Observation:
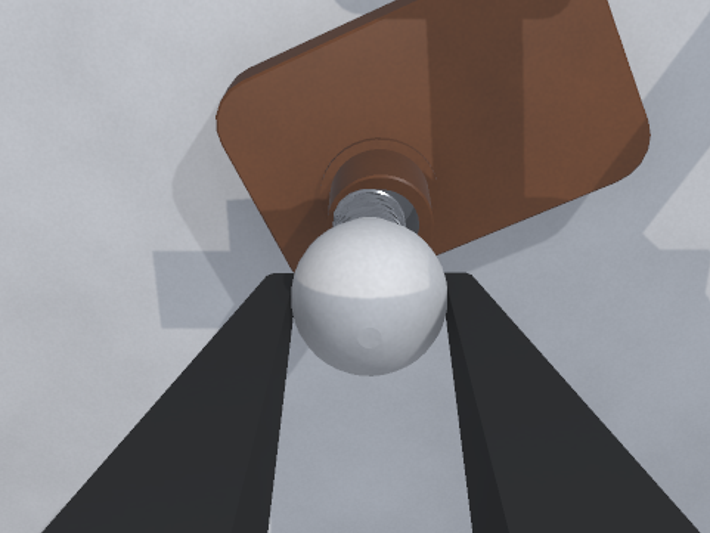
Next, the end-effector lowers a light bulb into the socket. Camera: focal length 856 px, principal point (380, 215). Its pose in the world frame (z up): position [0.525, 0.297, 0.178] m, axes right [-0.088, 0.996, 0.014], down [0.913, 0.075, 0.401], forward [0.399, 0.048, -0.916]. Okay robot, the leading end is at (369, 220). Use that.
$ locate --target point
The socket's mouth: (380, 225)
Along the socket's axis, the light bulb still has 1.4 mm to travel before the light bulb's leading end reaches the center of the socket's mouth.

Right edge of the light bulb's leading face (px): (404, 220)
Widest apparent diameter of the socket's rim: 77 px
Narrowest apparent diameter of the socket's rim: 70 px
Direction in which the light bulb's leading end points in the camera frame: [-0.01, -0.40, 0.92]
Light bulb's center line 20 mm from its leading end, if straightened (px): (369, 269)
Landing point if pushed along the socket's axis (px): (369, 217)
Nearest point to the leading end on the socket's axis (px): (380, 228)
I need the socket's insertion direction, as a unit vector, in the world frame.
[0.00, 0.00, -1.00]
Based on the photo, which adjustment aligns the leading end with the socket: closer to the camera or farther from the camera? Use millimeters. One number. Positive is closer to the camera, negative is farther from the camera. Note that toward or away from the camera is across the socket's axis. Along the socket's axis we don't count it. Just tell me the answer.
-1.7
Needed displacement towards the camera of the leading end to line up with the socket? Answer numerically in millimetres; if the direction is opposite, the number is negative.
-1.7
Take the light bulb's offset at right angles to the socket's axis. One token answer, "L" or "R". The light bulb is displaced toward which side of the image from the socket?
L
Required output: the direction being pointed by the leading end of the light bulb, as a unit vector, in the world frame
[0.00, 0.00, -1.00]
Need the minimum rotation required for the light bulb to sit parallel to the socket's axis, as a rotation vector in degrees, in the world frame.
[0, 0, 0]
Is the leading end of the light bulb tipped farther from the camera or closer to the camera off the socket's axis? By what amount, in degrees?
0 degrees
